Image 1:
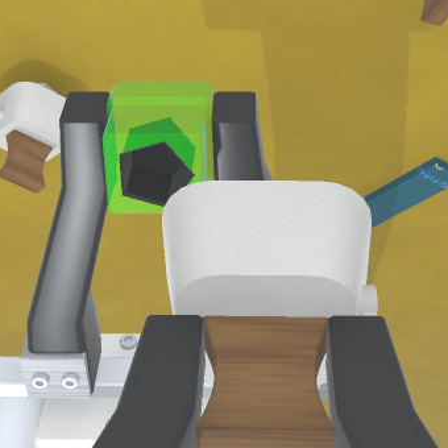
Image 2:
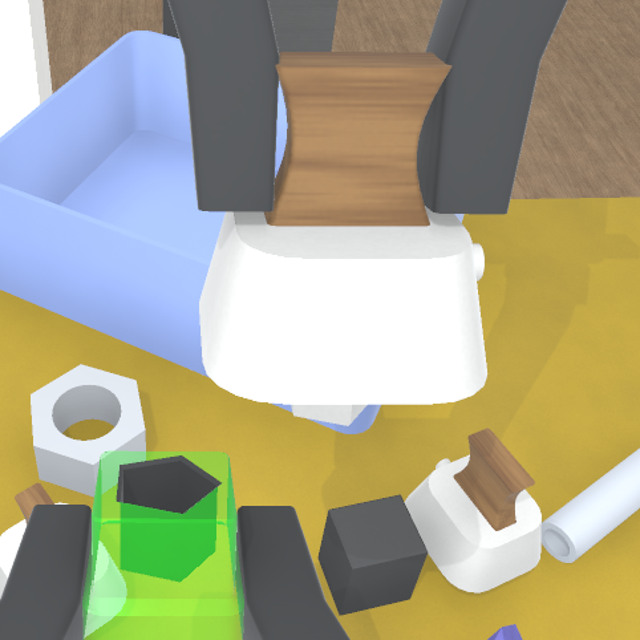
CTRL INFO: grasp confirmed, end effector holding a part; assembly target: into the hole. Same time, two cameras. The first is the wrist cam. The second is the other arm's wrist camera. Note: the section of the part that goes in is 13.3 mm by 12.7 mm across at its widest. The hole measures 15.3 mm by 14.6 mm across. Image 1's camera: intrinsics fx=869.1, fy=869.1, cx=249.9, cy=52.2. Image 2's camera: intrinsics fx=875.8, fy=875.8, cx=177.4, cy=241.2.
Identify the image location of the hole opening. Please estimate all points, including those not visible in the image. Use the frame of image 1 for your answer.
(153, 175)
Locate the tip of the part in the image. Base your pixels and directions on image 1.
(266, 208)
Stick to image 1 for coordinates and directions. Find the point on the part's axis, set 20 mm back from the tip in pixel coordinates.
(266, 286)
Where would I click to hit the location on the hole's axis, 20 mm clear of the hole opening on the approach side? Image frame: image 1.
(141, 231)
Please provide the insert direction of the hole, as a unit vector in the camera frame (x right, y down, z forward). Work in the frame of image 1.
[0.02, -0.41, 0.91]
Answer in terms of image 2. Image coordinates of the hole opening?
(164, 482)
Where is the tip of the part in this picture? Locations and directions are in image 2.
(326, 400)
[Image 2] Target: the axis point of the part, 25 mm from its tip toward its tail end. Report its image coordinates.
(340, 248)
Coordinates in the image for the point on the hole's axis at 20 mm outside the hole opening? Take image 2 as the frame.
(165, 360)
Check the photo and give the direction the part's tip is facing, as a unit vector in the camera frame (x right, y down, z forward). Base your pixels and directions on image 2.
[-0.01, 0.91, 0.42]
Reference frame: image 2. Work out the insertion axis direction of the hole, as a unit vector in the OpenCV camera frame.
[-0.01, 0.96, 0.27]
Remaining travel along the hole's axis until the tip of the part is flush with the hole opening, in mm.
14 mm
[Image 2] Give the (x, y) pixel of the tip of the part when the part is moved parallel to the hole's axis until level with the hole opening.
(321, 481)
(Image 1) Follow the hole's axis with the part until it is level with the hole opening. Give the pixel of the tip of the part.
(266, 172)
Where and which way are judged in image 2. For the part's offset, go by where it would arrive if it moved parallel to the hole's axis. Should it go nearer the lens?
Yes
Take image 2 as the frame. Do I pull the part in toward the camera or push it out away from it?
Pull it in toward the camera, 3 mm.
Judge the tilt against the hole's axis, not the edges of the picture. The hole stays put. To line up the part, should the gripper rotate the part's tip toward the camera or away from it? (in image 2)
Rotate the tip 9° toward the camera.
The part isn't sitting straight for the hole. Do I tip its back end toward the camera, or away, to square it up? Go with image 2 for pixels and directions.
Away
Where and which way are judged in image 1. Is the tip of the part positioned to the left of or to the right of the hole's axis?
Right
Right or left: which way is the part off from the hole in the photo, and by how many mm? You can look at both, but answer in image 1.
Right, 24 mm
